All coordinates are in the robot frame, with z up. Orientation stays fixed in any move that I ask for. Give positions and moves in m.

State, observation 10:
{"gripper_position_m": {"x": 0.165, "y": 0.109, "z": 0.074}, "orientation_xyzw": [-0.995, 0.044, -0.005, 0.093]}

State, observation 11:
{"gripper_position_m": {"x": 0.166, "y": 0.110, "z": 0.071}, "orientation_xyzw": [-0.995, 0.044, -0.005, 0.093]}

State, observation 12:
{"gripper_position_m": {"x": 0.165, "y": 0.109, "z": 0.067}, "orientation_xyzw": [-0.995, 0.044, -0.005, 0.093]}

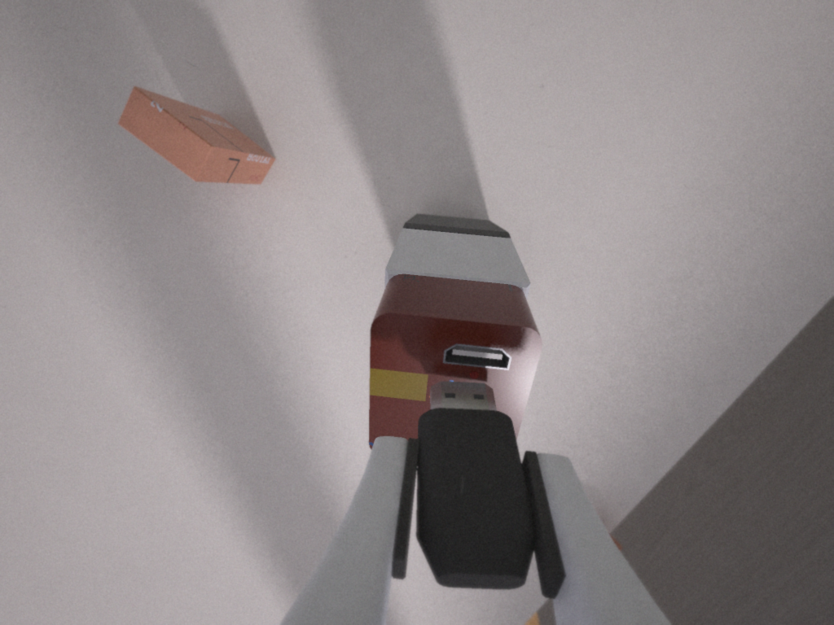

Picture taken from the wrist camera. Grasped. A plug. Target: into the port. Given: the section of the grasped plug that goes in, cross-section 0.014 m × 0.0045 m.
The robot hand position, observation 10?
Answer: {"x": 0.165, "y": 0.109, "z": 0.074}
